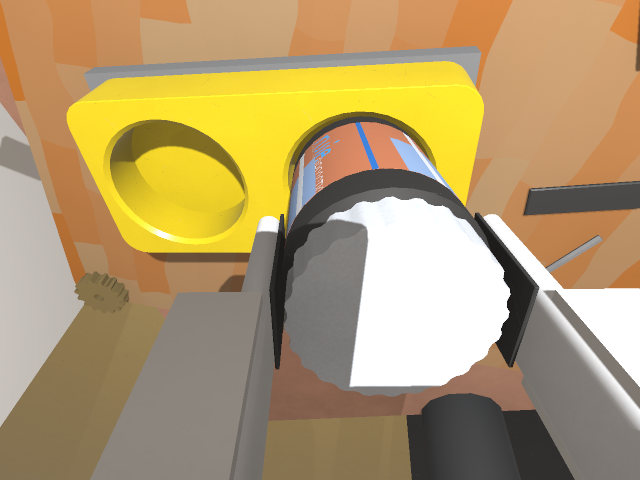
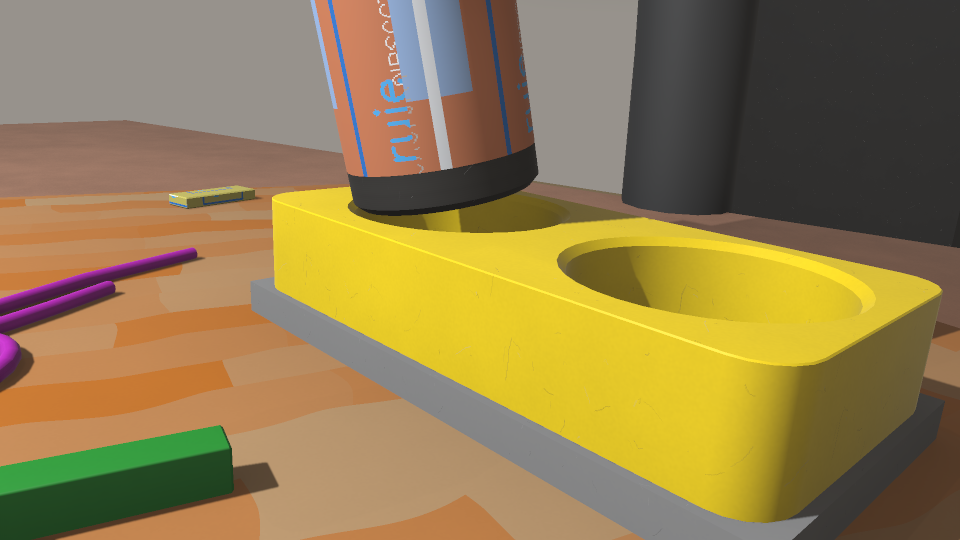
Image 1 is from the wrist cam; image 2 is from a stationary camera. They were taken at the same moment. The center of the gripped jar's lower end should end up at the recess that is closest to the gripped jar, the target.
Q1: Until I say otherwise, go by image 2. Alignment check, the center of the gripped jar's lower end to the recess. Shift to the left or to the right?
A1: right
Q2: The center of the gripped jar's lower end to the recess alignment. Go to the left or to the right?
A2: right
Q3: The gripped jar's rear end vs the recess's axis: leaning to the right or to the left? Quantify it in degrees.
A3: 11 degrees left
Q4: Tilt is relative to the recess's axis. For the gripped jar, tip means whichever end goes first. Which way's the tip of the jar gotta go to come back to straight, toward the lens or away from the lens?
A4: Toward
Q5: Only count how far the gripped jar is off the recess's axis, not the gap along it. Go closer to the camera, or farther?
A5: Farther.
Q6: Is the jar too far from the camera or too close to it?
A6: Too close to the camera, by 3 mm.
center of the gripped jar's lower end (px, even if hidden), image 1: (358, 182)
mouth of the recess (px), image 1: (358, 186)
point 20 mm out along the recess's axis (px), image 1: (357, 213)
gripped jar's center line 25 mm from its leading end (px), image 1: (365, 208)
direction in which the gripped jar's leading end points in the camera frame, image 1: [-0.01, -0.51, 0.86]
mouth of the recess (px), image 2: (459, 207)
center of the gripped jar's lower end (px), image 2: (447, 191)
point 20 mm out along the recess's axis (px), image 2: (462, 139)
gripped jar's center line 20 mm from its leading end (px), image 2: (435, 122)
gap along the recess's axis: 5 mm
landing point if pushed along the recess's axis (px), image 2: (446, 209)
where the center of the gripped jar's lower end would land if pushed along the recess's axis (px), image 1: (358, 175)
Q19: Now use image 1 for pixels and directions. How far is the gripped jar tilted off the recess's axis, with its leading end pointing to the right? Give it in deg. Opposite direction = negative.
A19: -6
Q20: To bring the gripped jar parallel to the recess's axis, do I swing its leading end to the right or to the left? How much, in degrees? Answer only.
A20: 6 degrees right
